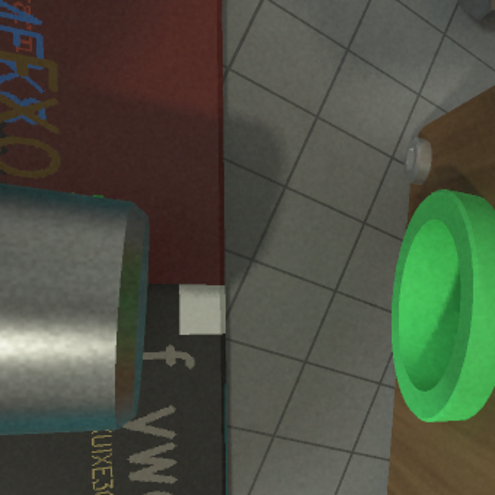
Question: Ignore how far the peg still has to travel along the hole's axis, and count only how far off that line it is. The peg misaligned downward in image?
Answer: Yes
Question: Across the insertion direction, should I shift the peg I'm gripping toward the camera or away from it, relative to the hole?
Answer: I should shift it away from the camera.
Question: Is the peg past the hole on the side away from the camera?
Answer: No
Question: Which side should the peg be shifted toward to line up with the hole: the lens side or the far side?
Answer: the far side
